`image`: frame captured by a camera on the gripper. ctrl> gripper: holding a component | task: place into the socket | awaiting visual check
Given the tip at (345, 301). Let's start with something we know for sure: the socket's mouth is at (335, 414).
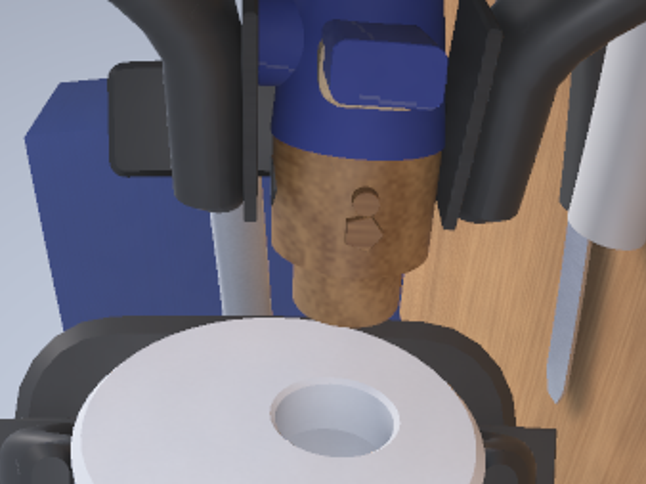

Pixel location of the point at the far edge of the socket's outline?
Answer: (338, 380)

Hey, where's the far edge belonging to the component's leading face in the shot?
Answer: (347, 278)

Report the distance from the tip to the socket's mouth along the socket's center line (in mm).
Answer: 11

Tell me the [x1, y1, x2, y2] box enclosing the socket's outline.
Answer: [275, 380, 394, 453]

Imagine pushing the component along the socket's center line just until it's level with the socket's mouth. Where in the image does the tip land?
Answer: (338, 376)

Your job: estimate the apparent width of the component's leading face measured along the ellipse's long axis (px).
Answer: 101

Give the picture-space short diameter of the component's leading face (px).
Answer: 49

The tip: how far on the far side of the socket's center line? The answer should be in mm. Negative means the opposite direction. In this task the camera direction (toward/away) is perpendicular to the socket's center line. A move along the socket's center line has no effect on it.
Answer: 8

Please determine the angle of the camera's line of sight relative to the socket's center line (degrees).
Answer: 52

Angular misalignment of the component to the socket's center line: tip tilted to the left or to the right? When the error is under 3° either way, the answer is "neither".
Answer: neither
